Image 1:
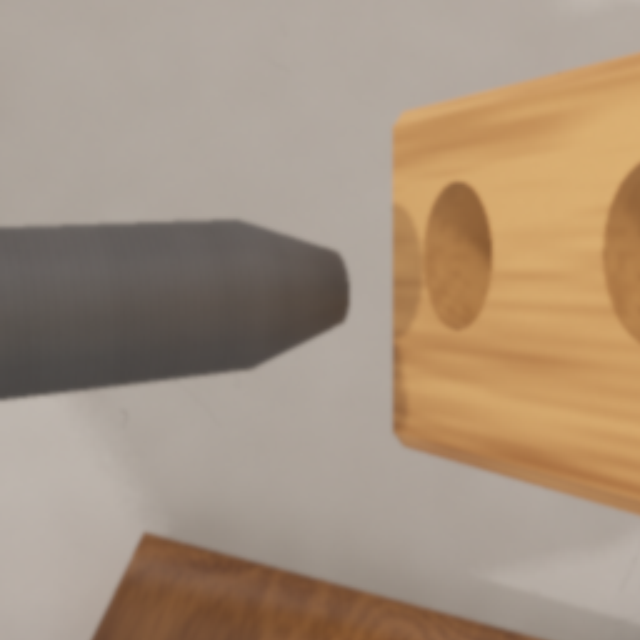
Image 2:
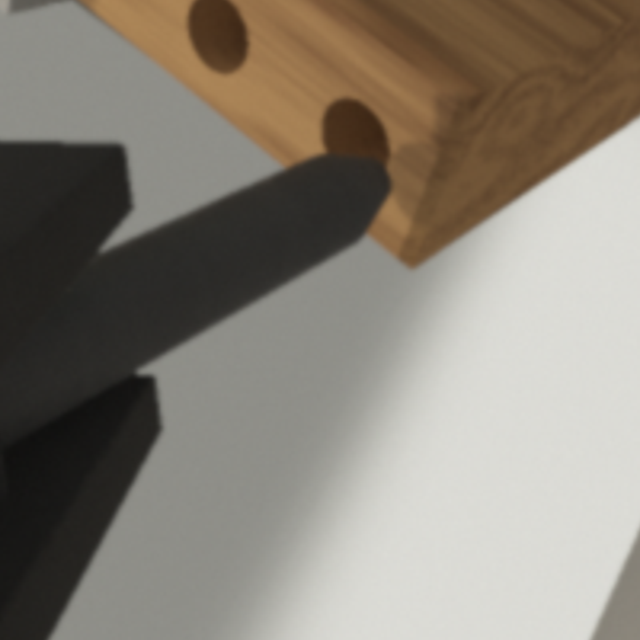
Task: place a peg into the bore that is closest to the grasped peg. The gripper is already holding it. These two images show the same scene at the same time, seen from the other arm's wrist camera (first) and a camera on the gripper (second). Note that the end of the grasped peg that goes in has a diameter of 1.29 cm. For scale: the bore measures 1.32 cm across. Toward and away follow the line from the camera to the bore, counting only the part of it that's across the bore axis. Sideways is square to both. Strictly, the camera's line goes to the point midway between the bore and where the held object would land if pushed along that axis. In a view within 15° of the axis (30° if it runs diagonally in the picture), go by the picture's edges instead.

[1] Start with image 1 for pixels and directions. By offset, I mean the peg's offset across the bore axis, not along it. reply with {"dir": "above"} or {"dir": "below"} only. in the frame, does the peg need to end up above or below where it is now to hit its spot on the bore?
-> {"dir": "above"}
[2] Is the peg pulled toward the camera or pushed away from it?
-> pushed
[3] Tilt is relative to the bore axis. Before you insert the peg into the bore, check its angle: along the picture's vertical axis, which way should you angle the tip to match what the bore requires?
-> Down
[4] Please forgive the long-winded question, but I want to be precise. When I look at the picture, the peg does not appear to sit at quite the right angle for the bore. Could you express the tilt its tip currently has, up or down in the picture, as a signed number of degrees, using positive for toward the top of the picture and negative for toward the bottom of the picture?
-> +3.9°
